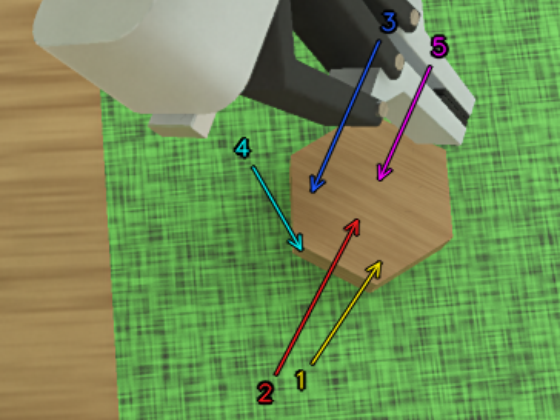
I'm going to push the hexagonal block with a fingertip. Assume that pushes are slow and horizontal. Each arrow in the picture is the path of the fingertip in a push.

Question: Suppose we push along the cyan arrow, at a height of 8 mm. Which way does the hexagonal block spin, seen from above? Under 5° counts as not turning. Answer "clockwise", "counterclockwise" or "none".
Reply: counterclockwise
